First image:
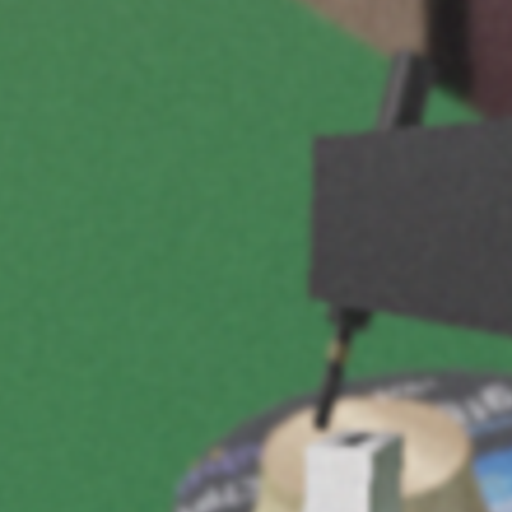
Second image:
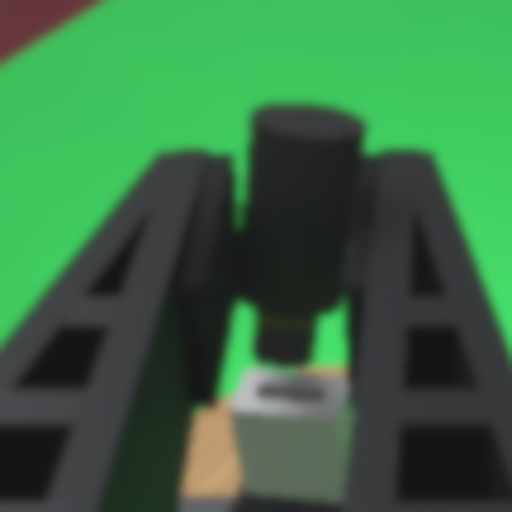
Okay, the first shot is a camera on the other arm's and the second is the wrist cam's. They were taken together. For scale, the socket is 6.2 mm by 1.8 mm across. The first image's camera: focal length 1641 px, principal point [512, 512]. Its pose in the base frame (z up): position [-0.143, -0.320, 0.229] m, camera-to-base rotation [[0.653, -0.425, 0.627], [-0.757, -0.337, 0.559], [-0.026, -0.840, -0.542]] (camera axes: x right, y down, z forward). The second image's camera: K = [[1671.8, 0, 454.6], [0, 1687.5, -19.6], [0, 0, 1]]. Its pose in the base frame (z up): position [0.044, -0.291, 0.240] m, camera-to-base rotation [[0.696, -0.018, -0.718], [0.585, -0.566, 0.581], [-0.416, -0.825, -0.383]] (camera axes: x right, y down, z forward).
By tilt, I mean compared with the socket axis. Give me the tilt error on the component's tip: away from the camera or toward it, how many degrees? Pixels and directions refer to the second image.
Away from the camera, 13.3°

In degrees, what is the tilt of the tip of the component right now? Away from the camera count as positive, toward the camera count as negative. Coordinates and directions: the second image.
+13.3°

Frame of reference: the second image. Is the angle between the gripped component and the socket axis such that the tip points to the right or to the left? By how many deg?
9.5° left

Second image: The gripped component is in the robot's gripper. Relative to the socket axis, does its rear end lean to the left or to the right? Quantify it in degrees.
9.5° right

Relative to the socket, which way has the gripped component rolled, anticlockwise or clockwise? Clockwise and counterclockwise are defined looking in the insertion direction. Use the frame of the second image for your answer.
anticlockwise

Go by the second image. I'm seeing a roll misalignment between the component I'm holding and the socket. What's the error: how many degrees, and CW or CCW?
10.4° CCW

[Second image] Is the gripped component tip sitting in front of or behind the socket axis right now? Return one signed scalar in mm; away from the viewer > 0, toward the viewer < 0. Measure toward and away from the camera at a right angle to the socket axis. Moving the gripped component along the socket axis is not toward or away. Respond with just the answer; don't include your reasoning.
3

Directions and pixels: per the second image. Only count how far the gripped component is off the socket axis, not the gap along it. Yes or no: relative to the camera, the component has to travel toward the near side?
Yes

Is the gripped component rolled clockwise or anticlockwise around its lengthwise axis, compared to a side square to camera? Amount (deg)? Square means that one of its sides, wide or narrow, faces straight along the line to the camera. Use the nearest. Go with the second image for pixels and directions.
0.6° clockwise

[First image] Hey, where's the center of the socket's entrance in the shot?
[358, 439]

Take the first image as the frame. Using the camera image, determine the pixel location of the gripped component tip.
[319, 431]

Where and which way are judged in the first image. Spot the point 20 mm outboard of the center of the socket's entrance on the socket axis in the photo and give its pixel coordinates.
[368, 180]

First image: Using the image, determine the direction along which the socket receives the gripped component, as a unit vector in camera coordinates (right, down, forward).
[-0.06, 0.97, 0.22]

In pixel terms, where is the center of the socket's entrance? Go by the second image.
[290, 393]

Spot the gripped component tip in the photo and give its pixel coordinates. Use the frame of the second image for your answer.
[281, 363]

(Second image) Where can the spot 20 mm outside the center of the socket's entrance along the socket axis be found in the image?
[258, 200]

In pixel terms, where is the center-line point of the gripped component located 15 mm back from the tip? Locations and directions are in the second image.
[294, 249]

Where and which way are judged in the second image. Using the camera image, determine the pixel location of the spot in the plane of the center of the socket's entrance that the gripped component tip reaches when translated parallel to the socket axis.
[282, 369]

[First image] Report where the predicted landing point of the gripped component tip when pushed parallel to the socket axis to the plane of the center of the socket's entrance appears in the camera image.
[318, 439]
